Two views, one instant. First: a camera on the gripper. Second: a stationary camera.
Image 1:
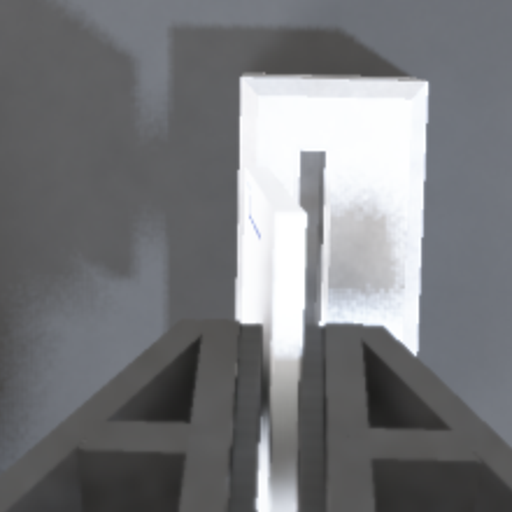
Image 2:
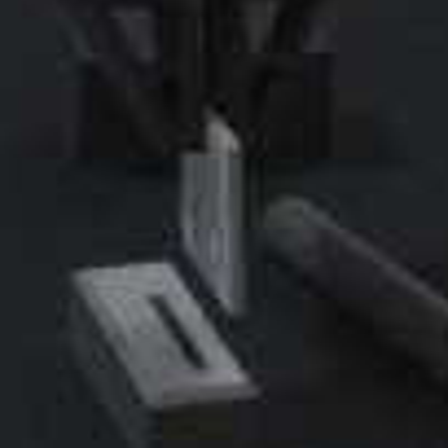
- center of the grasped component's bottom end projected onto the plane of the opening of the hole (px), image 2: (209, 326)
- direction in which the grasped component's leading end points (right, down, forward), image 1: [-0.07, -0.14, 0.99]
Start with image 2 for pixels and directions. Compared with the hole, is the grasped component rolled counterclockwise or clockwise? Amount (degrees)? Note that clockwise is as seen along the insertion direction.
0 degrees
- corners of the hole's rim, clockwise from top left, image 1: (300, 151), (326, 151), (318, 393), (293, 393)
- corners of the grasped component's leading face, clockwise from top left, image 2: (183, 248), (195, 246), (243, 315), (231, 317)
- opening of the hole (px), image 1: (309, 274)
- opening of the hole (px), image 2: (179, 331)
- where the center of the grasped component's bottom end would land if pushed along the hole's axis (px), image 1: (254, 277)
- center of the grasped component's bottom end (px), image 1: (253, 295)
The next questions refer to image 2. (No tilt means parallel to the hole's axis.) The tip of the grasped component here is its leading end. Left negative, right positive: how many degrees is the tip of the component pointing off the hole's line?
4°
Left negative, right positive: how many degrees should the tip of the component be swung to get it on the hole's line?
-4°
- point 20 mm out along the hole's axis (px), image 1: (317, 315)
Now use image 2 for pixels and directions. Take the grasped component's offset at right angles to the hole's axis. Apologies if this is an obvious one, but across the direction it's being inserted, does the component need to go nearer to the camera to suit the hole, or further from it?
nearer
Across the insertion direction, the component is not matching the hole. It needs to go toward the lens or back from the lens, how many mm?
Toward the lens, 2.4 mm.
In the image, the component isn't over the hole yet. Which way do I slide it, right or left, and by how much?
Left, 4.9 mm
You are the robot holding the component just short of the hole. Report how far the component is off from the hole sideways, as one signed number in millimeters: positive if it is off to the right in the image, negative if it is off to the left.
+4.9 mm
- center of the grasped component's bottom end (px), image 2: (213, 281)
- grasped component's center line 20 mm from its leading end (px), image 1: (271, 345)
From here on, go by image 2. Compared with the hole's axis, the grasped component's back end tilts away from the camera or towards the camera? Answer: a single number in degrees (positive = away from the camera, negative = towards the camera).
-1
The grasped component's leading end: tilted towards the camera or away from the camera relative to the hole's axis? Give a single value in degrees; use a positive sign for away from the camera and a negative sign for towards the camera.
1
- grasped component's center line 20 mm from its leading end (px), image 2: (211, 178)
